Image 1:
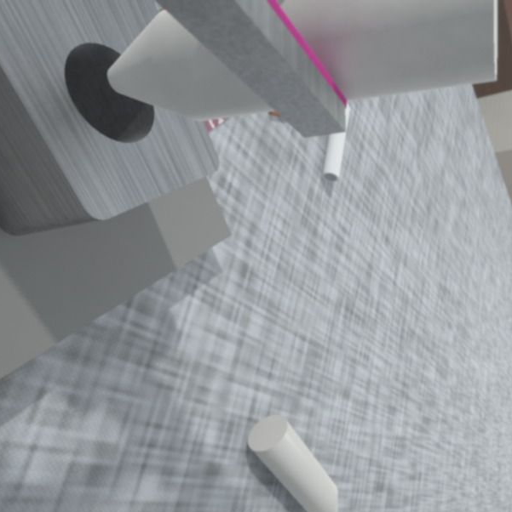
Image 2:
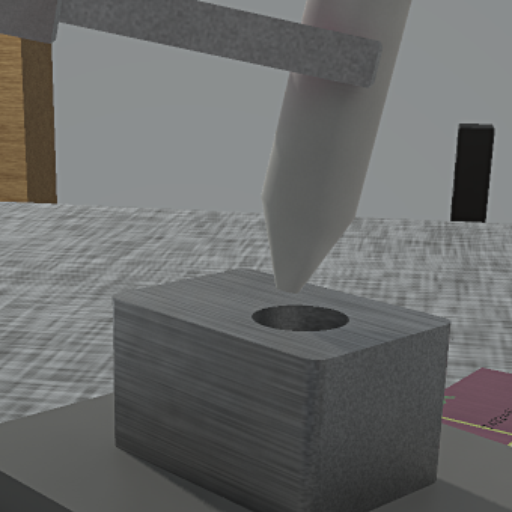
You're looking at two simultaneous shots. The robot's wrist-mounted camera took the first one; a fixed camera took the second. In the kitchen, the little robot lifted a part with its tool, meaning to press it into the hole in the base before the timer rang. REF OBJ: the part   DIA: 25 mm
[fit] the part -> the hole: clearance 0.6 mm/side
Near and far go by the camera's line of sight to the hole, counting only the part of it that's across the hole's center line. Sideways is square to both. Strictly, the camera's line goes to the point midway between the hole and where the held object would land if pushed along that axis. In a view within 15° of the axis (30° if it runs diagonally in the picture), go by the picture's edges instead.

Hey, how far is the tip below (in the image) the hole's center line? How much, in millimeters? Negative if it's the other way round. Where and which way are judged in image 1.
-2.6
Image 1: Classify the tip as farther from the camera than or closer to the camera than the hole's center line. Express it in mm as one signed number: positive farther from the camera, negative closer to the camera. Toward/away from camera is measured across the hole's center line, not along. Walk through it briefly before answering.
Image 1: tip at (117, 80), hole at (113, 94)
Image 2: tip at (287, 289), hole at (300, 317)
Let g be the gap along the axis, d the offset away from image 1's camera, and s the offset downward in image 1
s ≈ -2.6 mm
In image 1 it looks 2.8 mm out along the axis: 0.64 g + 0.77 d + 0.01 s = 2.8
In image 2 it looks 7.3 mm out along the axis: 0.96 g + 0.22 d - 0.15 s = 7.3
Solving: g = 7.9 mm, d = -2.9 mm
Answer: -2.9
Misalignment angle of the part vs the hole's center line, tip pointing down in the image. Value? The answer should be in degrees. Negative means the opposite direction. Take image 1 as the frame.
-8
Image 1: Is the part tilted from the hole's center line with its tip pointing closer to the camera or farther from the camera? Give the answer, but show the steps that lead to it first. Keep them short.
Tip at (117, 80)
50 mm back along its center line: (283, 51)
If it were straight, that would be at (257, 21)
The difference has a component of 16.8 px farther from the camera
At about 2.4 px/mm, that's 16.8 / 2.4 = 7.0 mm
Its back end leans asin(7.0 / 50) = 8° that way, so its tip points closer to the camera
Answer: closer
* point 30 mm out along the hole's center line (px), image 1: (185, 65)
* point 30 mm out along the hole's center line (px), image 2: (305, 206)
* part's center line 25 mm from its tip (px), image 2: (310, 197)
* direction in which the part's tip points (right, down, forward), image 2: [-0.21, 0.92, 0.33]
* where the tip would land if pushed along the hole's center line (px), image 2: (286, 318)
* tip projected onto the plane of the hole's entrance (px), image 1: (99, 87)
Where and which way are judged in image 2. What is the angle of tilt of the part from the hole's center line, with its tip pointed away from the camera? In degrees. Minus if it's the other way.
-2
